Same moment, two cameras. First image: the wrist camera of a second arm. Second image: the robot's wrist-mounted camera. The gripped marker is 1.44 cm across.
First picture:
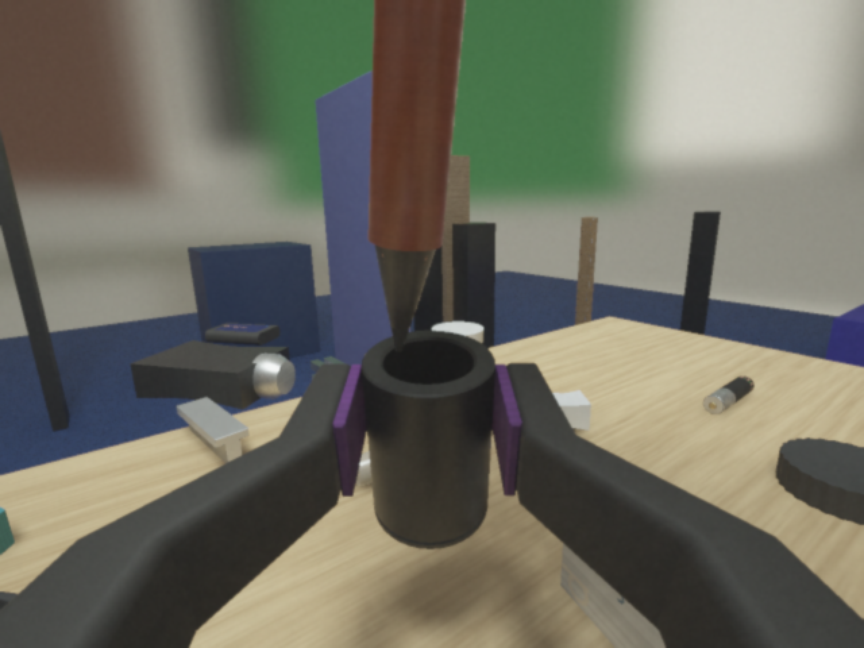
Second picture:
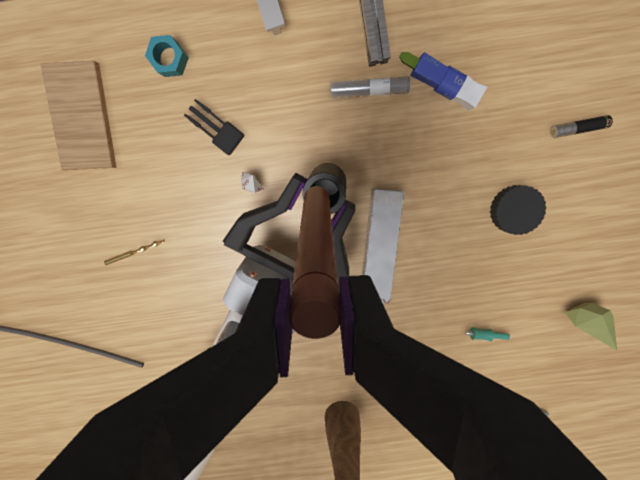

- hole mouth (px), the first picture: (428, 358)
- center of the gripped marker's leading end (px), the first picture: (398, 350)
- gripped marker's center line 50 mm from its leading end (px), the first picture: (414, 90)
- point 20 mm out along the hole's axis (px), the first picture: (426, 267)
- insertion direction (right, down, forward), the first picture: [0.01, 0.91, 0.42]
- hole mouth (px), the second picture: (324, 194)
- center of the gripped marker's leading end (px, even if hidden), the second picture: (316, 187)
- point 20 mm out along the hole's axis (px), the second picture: (321, 202)
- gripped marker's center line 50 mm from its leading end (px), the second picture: (316, 213)
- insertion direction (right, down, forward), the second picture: [0.08, -0.36, 0.93]
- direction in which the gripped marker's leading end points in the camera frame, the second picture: [-0.01, -0.40, 0.92]
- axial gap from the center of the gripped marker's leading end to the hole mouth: 0.9 mm
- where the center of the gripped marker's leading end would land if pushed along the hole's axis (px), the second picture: (316, 187)
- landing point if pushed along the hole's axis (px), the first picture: (399, 354)

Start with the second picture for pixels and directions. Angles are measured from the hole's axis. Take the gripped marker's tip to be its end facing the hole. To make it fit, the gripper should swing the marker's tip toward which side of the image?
Right

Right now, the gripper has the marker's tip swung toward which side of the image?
Left

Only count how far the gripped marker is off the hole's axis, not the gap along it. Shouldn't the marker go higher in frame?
No

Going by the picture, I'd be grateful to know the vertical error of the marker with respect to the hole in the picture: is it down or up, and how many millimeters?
Up, 4.7 mm

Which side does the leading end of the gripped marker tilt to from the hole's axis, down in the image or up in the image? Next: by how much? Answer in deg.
up, 2 deg

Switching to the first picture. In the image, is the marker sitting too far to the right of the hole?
No

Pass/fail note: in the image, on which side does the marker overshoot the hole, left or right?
Left
